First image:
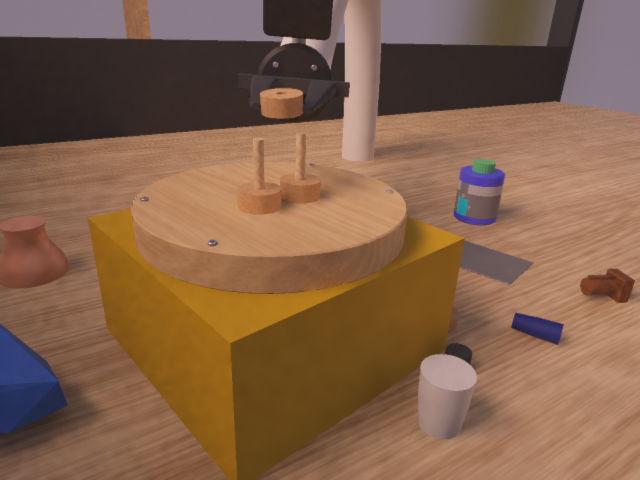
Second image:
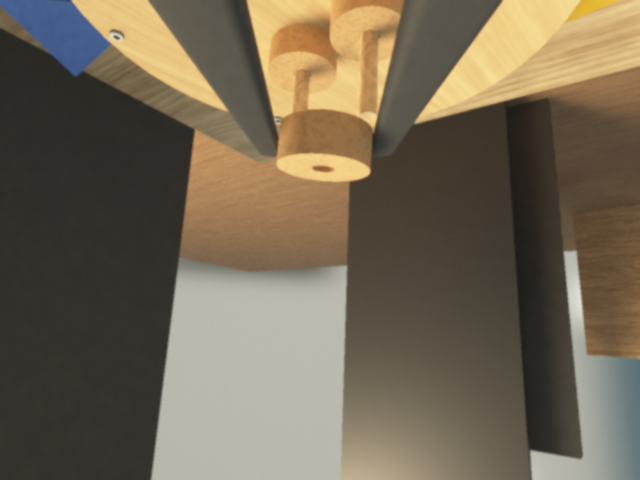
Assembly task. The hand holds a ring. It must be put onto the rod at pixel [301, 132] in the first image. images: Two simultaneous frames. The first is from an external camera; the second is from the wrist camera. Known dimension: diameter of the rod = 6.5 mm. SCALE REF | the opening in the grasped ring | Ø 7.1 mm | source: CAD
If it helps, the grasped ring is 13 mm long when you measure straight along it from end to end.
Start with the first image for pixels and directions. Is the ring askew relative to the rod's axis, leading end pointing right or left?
Right
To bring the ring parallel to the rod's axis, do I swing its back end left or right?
Right
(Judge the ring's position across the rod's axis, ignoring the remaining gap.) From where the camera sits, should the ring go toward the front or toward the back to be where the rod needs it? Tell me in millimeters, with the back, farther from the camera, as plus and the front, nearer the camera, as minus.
-12 mm
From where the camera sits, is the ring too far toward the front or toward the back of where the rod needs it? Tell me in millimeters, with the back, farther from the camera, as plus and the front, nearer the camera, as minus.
+12 mm
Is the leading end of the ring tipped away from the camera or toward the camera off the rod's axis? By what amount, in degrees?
Away, 6°
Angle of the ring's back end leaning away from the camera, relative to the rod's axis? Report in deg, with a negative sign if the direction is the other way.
-6
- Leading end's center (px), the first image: (282, 112)
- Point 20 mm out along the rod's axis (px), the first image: (301, 101)
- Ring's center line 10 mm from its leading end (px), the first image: (281, 97)
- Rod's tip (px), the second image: (367, 117)
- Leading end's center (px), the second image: (326, 128)
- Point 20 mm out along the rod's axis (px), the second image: (366, 173)
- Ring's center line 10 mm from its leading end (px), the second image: (324, 160)
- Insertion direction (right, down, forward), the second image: [0.04, -0.97, 0.23]
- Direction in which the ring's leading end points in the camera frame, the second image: [0.08, -0.99, 0.12]
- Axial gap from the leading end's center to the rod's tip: 11 mm
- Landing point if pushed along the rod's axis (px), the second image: (328, 97)
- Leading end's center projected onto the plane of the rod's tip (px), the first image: (282, 128)
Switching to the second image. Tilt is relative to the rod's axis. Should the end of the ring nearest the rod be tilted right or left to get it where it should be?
left
